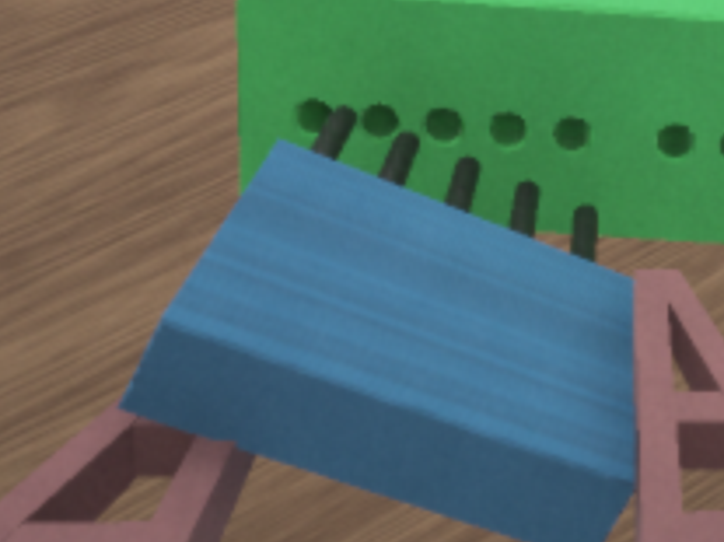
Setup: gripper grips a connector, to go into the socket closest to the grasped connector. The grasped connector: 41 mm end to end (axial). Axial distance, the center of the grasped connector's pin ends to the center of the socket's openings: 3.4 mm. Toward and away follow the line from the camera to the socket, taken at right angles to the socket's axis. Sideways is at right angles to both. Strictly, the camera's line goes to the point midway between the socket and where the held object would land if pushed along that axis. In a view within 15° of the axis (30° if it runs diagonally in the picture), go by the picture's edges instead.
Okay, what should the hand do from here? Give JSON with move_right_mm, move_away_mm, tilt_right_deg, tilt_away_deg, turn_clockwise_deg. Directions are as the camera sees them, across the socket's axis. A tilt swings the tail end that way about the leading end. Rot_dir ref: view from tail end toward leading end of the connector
{"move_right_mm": -4.9, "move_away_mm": -1.6, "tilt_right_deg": -4, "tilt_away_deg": 1, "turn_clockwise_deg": -23}
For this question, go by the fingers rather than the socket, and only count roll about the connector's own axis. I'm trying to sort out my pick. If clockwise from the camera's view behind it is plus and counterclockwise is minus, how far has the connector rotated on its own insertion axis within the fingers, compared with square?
23°
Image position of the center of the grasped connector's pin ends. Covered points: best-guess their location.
(468, 167)
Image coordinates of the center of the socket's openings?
(443, 127)
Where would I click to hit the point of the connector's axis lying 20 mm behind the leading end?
(437, 277)
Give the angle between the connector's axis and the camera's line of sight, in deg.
33
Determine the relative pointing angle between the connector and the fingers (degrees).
0
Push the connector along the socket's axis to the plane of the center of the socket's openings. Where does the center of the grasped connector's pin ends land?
(474, 152)
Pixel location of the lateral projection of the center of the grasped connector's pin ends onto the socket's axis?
(435, 141)
